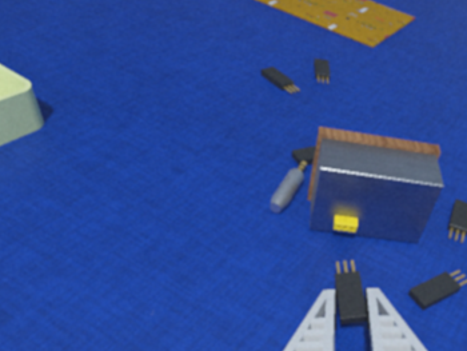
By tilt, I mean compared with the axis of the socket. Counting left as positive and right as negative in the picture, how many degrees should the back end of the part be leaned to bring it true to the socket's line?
6°
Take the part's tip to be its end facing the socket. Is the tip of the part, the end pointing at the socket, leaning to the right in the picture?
No
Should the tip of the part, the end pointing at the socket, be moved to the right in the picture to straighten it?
Yes
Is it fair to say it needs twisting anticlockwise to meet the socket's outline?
No
